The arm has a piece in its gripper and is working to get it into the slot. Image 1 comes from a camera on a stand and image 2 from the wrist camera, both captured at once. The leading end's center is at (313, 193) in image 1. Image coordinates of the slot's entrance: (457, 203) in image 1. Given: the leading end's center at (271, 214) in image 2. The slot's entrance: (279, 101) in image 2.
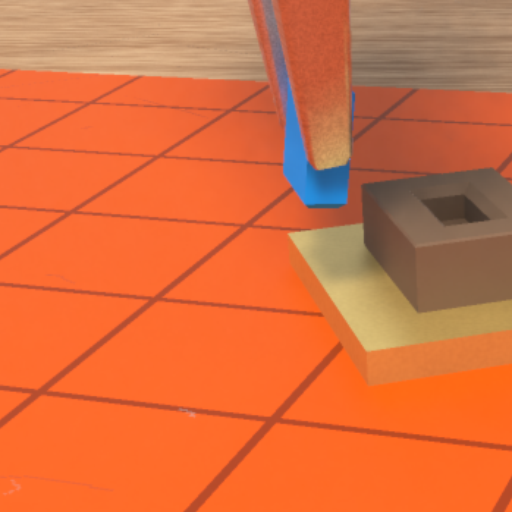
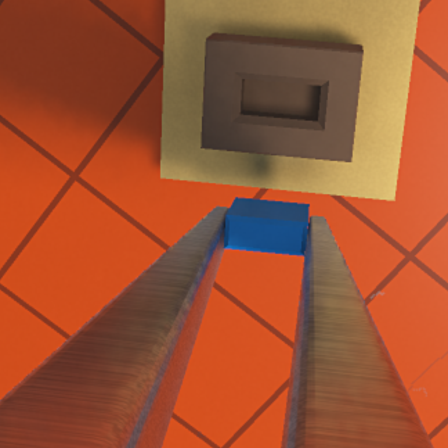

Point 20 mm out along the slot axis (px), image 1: (453, 88)
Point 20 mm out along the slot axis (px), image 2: (271, 121)
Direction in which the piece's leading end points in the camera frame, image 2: [0.07, -0.18, 0.98]
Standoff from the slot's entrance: 5.0 mm
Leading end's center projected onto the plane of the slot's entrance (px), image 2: (273, 207)
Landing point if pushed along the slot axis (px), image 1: (315, 222)

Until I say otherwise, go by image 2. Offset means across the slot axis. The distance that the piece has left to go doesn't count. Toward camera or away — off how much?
24.1 mm away from the camera.

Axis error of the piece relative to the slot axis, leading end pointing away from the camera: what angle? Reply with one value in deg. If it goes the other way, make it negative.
+7

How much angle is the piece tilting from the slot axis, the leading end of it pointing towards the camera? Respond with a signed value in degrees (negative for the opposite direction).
-7

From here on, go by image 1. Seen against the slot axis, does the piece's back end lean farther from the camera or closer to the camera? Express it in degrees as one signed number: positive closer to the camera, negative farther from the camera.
-1

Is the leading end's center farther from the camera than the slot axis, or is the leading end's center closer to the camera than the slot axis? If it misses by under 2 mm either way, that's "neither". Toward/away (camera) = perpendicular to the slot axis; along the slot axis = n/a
Closer

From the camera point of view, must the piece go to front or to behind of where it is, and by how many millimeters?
To behind, 6.6 mm

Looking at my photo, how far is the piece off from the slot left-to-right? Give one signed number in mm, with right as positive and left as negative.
-23.9 mm
